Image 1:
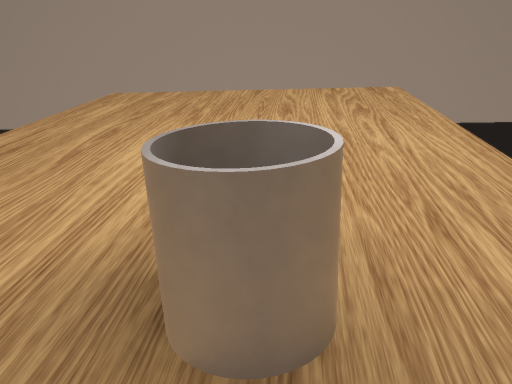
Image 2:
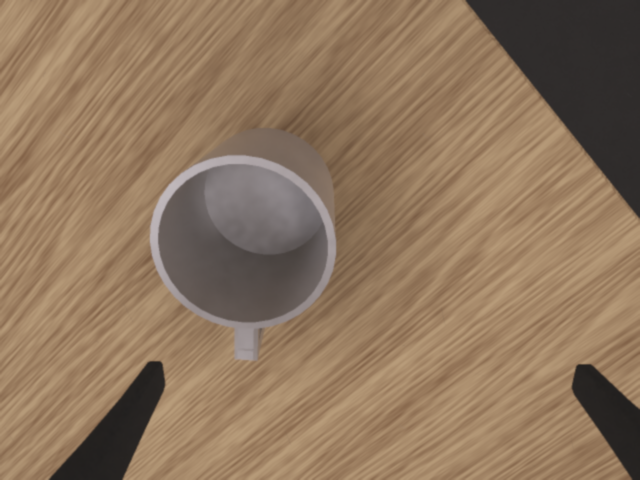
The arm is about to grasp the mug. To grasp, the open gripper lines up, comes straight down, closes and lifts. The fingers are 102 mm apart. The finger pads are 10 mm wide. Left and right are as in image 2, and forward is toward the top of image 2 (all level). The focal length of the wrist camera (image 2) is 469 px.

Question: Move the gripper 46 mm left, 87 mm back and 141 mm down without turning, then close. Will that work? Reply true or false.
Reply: false

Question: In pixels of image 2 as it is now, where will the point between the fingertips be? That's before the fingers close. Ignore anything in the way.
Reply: (266, 348)

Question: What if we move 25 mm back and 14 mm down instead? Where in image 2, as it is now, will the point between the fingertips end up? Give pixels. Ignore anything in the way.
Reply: (360, 416)

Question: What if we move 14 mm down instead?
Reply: (363, 344)
